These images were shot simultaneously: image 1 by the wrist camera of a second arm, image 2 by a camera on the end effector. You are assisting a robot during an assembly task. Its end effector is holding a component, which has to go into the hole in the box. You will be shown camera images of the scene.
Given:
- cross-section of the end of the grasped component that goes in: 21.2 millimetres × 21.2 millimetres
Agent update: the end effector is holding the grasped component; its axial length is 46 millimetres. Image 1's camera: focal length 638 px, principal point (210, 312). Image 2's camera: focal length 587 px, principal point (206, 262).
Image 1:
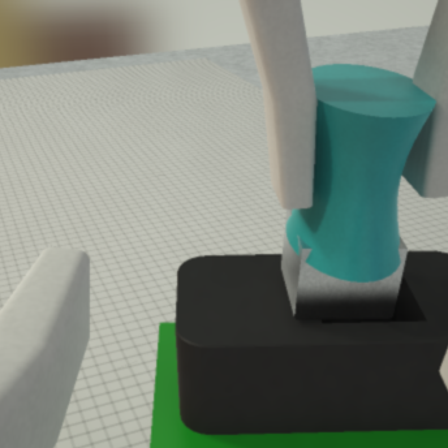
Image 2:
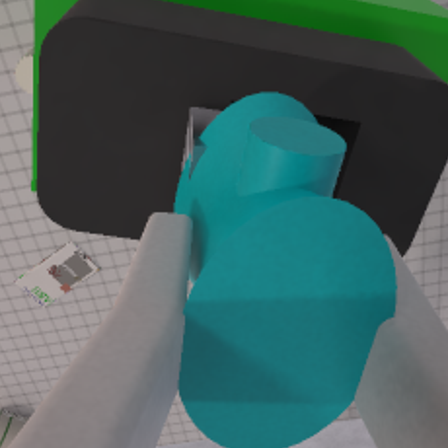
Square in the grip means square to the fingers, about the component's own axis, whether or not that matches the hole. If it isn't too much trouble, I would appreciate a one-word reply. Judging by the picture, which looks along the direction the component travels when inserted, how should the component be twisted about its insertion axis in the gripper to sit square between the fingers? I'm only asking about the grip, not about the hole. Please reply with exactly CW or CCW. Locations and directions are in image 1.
CCW
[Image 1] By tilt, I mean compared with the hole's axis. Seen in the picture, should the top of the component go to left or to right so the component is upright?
left
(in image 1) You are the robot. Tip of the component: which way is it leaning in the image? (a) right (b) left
b
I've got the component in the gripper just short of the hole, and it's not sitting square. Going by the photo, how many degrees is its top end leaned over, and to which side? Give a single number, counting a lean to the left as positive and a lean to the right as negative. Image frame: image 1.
-2.0°
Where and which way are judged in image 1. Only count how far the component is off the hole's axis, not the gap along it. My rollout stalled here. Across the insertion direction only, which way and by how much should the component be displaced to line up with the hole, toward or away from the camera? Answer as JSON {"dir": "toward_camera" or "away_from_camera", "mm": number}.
{"dir": "away_from_camera", "mm": 2.5}
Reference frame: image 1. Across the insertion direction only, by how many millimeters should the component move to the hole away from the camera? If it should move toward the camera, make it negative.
+2.5 mm
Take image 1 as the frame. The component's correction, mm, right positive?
6.7 mm
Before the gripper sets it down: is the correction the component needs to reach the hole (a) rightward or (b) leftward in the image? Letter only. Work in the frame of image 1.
a
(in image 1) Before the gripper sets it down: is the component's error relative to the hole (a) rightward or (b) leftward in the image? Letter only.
b
